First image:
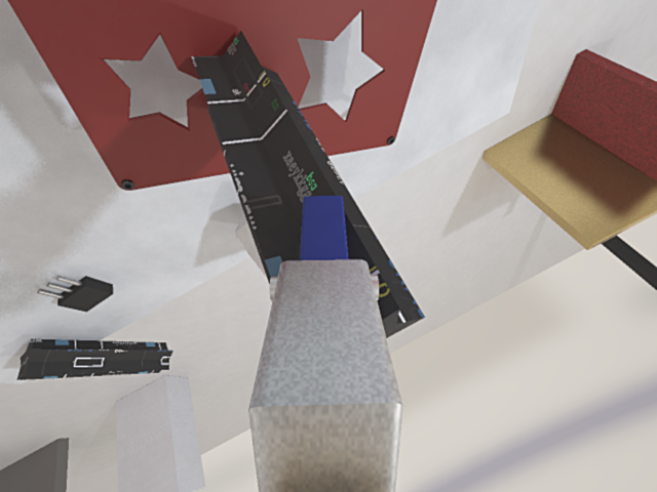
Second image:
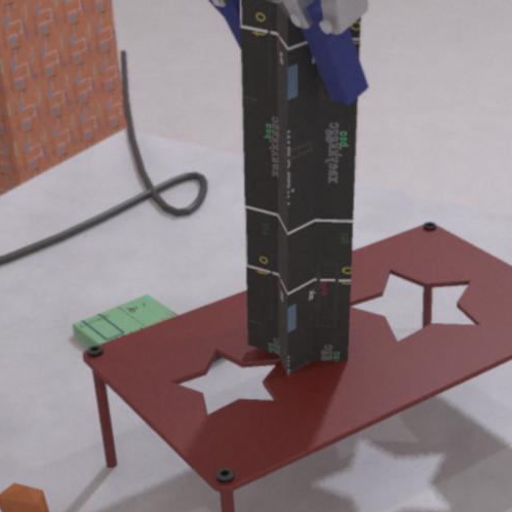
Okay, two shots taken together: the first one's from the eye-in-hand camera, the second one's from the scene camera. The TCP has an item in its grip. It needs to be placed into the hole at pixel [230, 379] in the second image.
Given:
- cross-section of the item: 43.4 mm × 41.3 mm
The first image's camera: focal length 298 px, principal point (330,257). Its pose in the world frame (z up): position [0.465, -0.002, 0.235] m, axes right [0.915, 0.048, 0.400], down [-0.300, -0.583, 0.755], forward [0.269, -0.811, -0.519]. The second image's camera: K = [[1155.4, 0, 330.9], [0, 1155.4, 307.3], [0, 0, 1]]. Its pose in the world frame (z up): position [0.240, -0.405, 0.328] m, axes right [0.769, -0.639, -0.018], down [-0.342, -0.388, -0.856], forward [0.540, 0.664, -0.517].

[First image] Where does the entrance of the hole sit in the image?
(160,89)
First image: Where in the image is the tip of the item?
(235,79)
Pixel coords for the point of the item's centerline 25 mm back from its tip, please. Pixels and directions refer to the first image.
(248,105)
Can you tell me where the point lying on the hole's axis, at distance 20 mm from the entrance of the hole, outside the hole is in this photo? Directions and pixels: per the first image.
(164,108)
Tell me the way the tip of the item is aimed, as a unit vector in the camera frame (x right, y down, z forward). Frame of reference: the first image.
[-0.39, -0.80, 0.46]
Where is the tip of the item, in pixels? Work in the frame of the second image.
(301,343)
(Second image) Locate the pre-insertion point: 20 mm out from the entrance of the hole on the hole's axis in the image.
(227,338)
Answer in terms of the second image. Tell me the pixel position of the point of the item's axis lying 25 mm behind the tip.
(302,294)
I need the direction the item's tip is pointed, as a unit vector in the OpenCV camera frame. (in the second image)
[-0.02, 0.83, 0.56]
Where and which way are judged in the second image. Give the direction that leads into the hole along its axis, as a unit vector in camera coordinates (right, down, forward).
[0.02, 0.86, 0.52]
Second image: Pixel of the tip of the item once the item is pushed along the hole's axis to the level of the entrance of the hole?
(301,346)
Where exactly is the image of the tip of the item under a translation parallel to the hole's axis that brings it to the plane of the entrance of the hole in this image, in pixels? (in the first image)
(235,78)
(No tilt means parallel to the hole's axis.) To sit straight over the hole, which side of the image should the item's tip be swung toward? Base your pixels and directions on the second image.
Right
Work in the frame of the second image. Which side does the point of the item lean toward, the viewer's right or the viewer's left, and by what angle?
The viewer's left, 2°
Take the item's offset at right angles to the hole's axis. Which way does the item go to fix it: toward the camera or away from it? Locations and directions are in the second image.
Toward the camera, 21.8 mm.
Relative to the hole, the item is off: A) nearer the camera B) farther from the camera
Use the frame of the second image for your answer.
B
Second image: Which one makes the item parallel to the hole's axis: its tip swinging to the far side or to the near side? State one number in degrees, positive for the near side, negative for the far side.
3
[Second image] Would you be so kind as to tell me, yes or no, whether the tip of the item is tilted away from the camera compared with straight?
Yes
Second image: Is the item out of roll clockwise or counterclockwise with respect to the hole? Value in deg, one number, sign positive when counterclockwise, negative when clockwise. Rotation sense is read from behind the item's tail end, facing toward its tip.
4
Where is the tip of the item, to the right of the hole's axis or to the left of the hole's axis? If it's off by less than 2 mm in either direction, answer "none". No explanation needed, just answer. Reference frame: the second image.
Right
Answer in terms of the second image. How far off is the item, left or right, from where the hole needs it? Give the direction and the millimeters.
30.4 mm right
